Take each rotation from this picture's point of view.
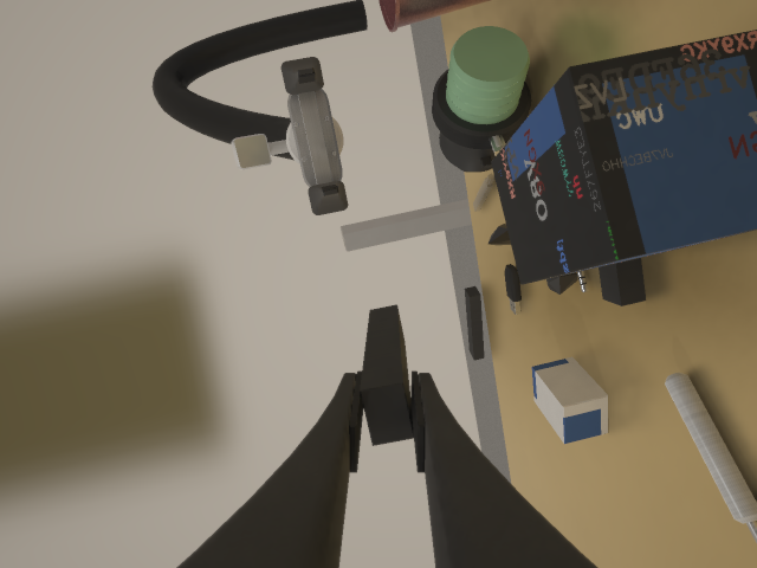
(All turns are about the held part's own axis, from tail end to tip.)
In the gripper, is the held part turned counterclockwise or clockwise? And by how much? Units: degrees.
11° counterclockwise
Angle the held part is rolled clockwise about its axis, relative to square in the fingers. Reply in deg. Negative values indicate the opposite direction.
-11
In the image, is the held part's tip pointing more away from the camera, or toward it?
away
